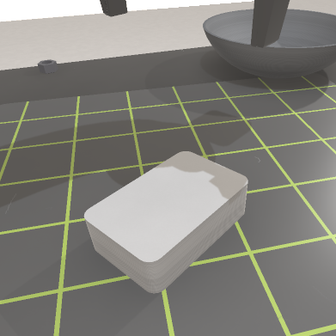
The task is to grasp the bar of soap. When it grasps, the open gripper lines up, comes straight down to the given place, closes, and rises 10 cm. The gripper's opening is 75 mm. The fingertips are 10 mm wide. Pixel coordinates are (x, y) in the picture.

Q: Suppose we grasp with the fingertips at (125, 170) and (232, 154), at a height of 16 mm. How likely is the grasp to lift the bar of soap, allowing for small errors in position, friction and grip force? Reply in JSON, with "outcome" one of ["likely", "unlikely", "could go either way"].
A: {"outcome": "unlikely"}
